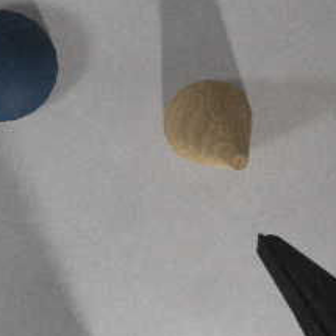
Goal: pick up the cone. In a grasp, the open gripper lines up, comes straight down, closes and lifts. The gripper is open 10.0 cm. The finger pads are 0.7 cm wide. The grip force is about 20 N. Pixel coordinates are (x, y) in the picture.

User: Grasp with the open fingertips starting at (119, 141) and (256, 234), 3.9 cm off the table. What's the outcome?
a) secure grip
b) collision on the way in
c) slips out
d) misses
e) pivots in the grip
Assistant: d
